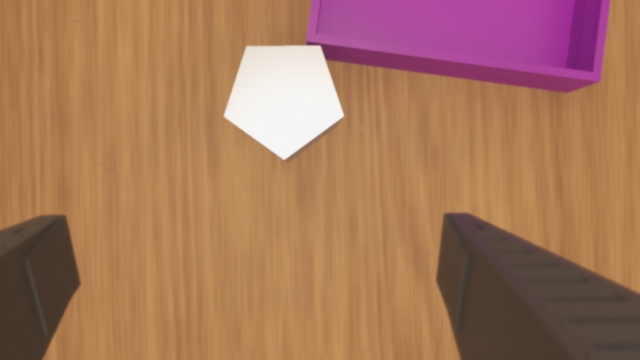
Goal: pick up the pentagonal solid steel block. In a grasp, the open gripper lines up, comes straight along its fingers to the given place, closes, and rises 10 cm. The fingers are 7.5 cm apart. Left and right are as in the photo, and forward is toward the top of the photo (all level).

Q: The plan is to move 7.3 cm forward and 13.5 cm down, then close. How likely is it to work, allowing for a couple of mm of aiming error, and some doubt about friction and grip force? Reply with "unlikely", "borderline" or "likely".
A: borderline

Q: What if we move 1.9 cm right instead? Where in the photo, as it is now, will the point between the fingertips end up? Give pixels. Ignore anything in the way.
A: (350, 248)

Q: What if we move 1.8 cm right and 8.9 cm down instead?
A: (329, 219)

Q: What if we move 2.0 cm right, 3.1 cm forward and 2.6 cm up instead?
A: (373, 71)
